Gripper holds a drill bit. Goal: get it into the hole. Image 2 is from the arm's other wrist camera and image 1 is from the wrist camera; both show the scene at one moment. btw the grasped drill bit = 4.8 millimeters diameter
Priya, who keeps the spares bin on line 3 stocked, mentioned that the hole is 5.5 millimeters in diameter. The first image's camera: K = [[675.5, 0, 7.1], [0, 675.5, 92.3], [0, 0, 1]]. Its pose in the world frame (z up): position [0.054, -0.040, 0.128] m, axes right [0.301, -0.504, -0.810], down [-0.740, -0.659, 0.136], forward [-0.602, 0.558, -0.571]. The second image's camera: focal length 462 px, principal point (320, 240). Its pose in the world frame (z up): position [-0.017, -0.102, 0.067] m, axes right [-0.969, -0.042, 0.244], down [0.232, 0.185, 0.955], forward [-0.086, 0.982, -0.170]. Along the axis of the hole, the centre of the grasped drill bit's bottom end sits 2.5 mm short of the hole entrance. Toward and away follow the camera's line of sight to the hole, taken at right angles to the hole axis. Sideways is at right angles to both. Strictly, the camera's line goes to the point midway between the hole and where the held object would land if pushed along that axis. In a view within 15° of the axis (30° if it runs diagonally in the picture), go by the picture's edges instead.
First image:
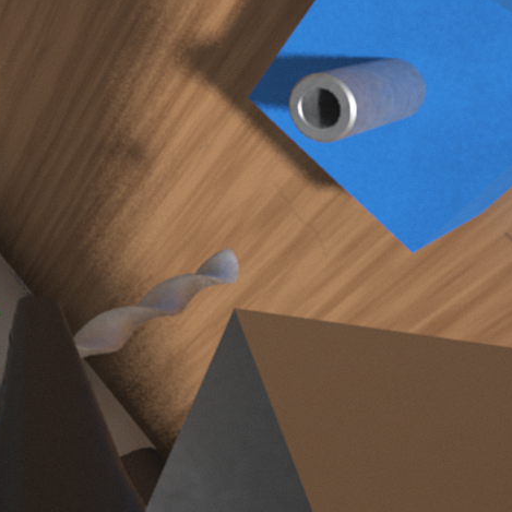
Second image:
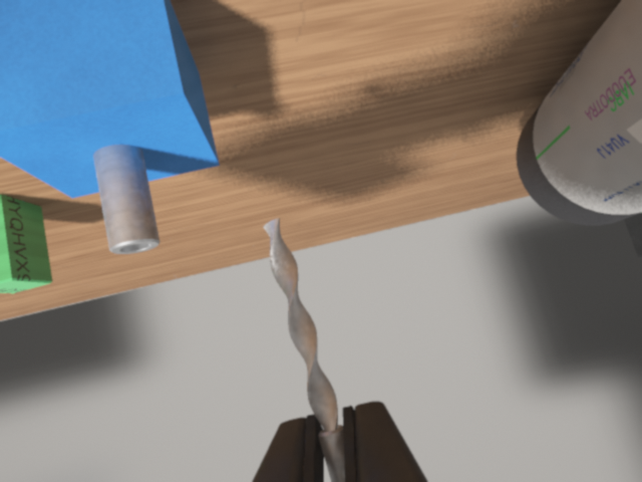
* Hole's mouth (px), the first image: (319, 108)
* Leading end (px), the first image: (232, 263)
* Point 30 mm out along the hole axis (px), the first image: (165, 150)
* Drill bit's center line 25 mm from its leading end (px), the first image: (112, 330)
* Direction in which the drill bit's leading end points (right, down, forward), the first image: [0.80, -0.20, 0.57]
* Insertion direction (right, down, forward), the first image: [0.81, -0.14, 0.57]
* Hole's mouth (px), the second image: (135, 248)
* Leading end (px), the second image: (271, 222)
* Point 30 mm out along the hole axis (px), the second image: (164, 404)
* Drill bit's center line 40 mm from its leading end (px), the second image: (334, 441)
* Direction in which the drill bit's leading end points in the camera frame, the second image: [-0.29, -0.93, 0.21]
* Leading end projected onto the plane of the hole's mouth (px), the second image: (268, 210)
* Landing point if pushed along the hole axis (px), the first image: (242, 259)
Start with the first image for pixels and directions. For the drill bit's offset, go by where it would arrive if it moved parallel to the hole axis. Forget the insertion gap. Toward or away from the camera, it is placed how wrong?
Too far away from the camera
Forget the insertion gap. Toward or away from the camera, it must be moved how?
Toward the camera
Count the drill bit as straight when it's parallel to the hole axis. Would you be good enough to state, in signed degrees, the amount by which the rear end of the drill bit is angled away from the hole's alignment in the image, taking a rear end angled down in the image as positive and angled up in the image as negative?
+3°
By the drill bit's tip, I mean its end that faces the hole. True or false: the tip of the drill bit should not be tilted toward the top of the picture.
True
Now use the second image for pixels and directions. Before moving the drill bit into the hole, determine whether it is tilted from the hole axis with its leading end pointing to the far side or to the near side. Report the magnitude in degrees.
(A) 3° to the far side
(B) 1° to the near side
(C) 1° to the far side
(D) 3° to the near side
A
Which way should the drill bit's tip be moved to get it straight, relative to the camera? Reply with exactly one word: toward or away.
toward
